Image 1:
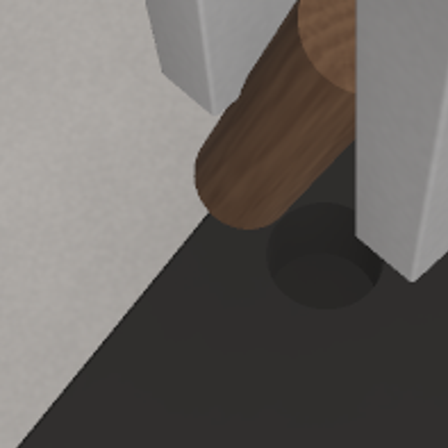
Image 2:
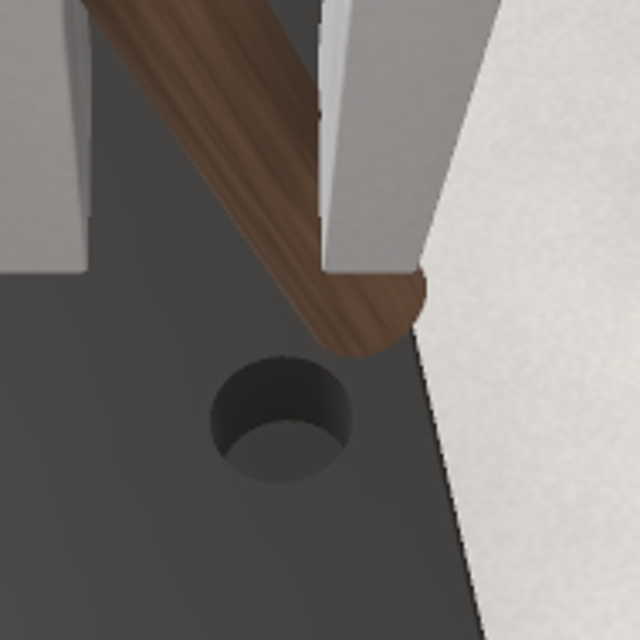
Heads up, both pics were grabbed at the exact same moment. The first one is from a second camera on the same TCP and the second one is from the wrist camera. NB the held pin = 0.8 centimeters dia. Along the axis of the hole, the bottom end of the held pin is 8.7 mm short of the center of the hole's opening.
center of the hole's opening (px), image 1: (325, 255)
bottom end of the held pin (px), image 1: (245, 177)
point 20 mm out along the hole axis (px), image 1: (334, 117)
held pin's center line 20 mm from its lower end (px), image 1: (307, 98)
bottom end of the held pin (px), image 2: (367, 302)
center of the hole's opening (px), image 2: (281, 419)
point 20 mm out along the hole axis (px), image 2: (266, 244)
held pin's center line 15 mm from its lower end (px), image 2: (277, 160)
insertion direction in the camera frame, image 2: [0.08, 0.32, 0.94]
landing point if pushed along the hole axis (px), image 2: (367, 373)
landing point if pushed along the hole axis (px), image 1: (246, 233)
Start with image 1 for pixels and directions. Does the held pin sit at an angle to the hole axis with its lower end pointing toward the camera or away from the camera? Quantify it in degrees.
away, 16°
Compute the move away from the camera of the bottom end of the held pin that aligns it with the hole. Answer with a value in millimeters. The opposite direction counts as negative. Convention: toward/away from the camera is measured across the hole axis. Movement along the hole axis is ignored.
-2
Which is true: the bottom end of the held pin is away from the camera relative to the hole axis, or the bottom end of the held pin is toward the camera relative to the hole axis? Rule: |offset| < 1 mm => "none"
away
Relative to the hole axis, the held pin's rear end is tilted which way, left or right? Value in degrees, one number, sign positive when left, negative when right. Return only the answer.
-13
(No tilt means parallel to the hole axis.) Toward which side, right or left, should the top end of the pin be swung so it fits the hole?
left
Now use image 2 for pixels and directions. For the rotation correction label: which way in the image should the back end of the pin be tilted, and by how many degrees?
Right, 20°
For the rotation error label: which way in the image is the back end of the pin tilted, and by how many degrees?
Left, 20°
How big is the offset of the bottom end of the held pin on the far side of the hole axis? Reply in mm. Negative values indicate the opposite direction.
3
